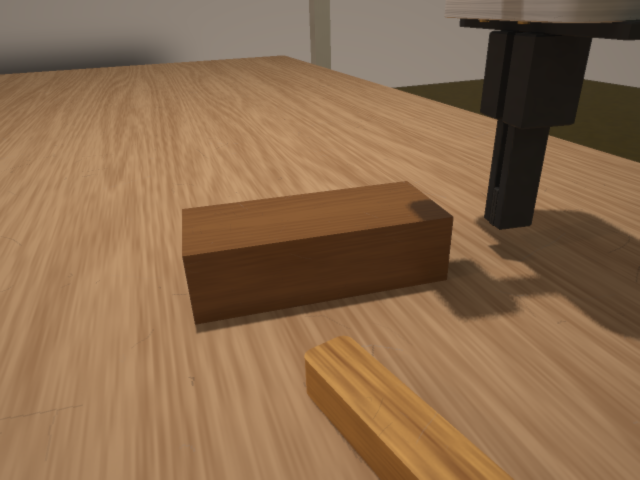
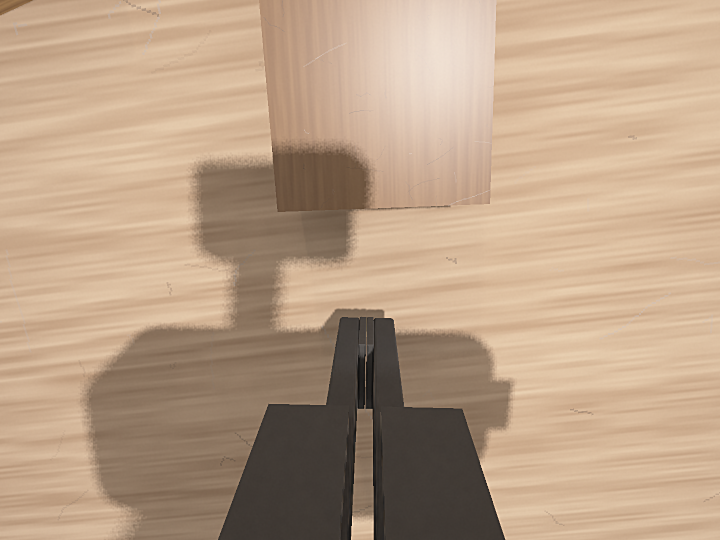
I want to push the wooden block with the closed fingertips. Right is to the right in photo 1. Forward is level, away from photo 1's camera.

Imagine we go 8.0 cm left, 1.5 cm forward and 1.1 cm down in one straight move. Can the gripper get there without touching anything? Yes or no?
No
